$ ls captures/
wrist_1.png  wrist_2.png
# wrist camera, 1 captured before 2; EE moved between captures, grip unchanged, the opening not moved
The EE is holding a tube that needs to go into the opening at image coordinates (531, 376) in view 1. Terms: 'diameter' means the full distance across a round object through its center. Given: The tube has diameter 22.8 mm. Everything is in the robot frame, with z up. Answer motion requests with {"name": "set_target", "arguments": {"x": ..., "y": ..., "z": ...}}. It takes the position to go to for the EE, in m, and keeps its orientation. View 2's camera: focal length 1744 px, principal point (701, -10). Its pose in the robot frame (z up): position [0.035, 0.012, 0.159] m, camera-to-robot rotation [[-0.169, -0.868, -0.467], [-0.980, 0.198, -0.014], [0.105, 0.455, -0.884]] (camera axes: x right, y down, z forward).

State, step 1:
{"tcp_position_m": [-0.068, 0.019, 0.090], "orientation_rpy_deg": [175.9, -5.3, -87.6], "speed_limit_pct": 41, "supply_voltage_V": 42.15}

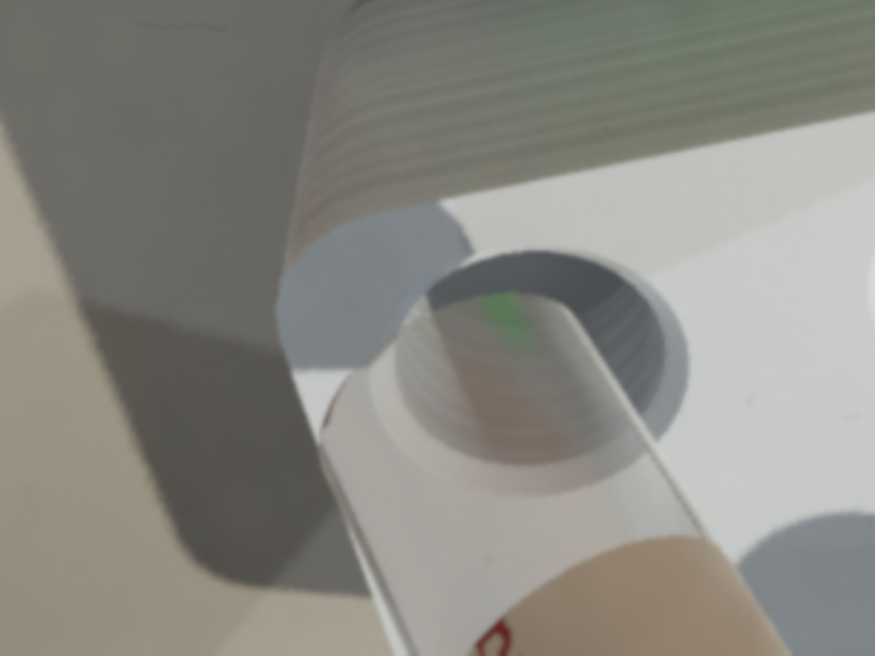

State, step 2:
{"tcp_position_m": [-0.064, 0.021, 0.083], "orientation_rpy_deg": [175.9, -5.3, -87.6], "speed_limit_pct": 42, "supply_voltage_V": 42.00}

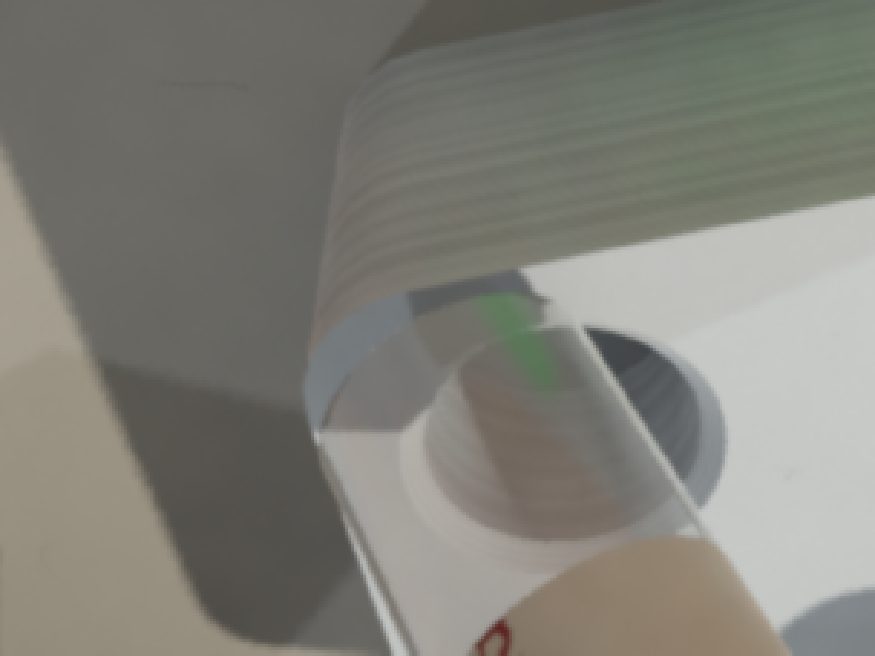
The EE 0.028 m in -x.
{"name": "set_target", "arguments": {"x": -0.092, "y": 0.021, "z": 0.083}}
